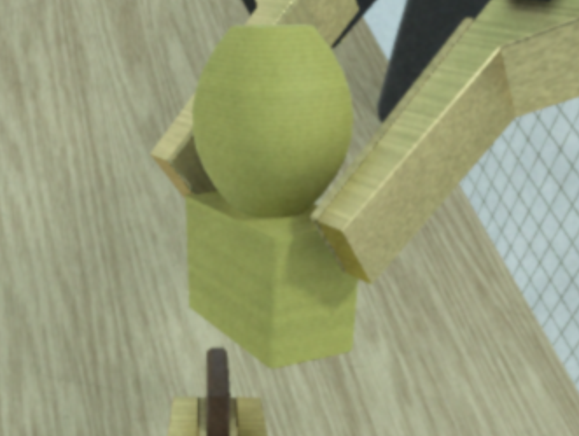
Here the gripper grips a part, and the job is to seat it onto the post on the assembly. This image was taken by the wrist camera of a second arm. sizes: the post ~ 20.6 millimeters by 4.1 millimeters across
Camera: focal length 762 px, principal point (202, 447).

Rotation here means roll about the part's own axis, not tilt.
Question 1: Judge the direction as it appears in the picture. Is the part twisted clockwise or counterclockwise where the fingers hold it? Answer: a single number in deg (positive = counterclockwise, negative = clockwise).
-13.6

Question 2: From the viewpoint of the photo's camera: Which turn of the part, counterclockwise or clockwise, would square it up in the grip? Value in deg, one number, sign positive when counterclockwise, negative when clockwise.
13.6

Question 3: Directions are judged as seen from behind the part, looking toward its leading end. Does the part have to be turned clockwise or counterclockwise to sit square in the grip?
Counterclockwise
